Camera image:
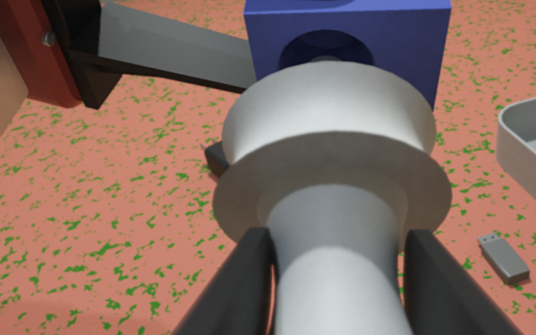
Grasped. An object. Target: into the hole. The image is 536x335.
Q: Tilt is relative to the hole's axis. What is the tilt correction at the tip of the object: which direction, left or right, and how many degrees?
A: Right, 3°
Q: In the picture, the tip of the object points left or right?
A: left
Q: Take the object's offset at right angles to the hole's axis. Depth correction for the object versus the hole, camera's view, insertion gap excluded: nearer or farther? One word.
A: farther
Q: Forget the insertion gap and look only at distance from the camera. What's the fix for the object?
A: Move it away from the camera.
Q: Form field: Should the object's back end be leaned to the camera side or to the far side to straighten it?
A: The back end should be leaned 2° to the far side.
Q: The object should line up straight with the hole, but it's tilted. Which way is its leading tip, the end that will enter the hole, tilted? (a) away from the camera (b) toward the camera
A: a
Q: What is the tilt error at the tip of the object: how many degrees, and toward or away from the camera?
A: 2° away from the camera
